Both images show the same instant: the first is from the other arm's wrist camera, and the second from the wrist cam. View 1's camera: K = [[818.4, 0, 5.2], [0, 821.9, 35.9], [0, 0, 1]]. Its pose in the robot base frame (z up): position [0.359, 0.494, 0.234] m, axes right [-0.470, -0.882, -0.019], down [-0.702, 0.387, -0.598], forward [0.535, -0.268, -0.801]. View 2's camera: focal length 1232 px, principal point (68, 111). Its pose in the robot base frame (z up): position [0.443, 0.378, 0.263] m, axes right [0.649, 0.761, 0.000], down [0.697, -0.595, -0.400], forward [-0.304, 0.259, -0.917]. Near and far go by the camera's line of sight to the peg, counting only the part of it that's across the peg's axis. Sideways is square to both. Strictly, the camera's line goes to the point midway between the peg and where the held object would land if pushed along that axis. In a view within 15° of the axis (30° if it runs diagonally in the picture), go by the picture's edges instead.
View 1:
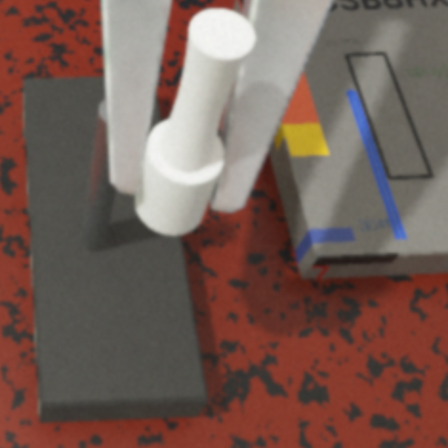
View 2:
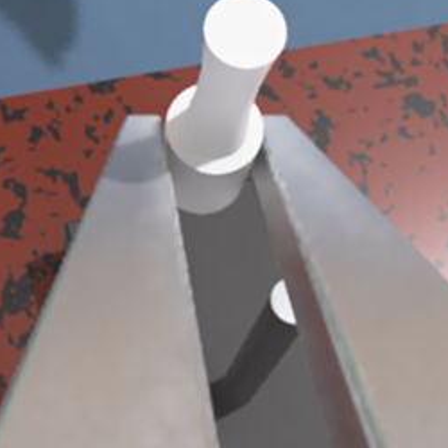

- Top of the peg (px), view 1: (114, 110)
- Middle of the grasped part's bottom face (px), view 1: (169, 204)
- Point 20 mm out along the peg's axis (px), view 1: (124, 55)
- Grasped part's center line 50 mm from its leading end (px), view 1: (220, 39)
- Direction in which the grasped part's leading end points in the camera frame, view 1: [0.01, 0.63, 0.77]
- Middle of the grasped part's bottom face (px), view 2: (200, 172)
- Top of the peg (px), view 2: (294, 300)
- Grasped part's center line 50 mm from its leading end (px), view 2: (243, 35)
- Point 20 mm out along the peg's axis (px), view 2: (320, 260)
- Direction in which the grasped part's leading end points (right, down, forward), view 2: [0.00, 0.36, 0.93]
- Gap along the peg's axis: 1 mm
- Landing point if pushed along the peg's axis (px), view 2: (199, 175)
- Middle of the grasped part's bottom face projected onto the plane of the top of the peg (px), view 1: (168, 206)
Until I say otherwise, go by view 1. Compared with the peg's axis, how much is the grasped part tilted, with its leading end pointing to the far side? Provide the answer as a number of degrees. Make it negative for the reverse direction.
-3
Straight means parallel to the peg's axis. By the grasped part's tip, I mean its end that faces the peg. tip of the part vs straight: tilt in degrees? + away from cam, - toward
-3°
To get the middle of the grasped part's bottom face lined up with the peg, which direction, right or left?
Left
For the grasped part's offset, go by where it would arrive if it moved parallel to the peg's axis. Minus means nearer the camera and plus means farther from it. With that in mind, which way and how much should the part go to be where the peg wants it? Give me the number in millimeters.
+18 mm
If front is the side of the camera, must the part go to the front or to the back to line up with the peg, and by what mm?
To the back, 18 mm.
